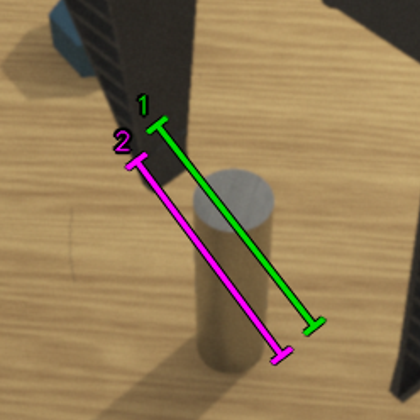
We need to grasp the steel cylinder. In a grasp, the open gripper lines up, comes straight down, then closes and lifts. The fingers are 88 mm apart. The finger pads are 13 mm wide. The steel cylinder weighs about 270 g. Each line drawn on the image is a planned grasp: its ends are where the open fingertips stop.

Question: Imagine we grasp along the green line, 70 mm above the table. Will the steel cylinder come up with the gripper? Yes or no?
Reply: Yes
